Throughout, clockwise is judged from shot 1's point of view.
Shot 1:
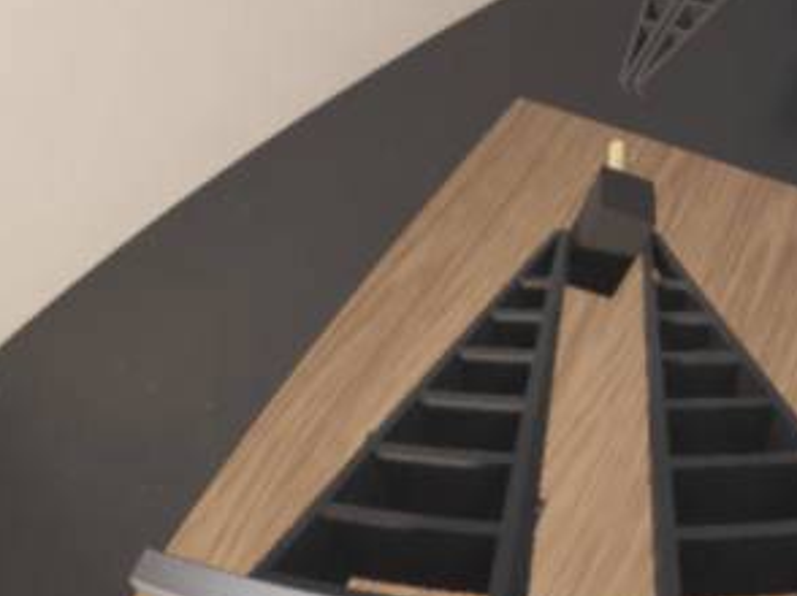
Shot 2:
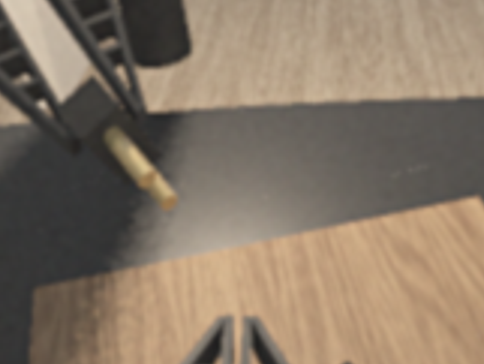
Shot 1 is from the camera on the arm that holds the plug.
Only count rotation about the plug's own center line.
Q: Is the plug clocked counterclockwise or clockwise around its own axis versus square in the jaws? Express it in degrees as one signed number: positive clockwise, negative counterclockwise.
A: 23
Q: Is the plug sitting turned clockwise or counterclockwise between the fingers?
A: clockwise
